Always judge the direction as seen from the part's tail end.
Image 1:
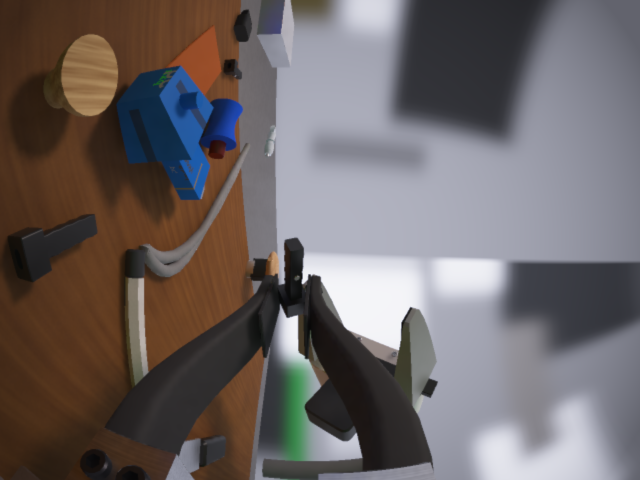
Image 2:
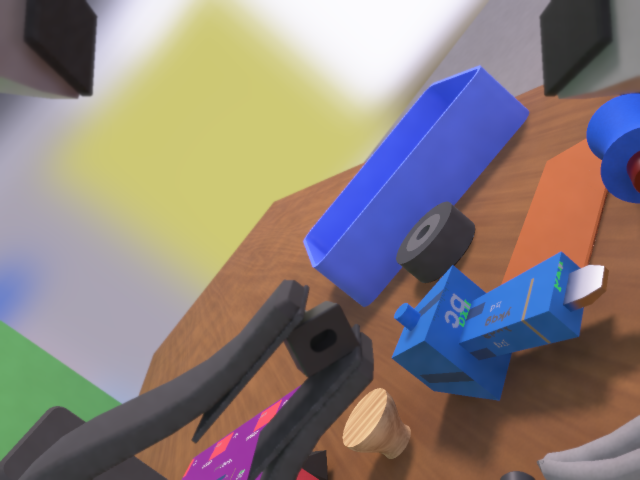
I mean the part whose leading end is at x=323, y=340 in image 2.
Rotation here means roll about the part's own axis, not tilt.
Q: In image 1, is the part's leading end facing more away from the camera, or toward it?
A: Away
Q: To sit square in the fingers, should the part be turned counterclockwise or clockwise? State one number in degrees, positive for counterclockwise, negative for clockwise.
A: -24.4
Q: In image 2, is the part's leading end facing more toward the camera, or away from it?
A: Toward
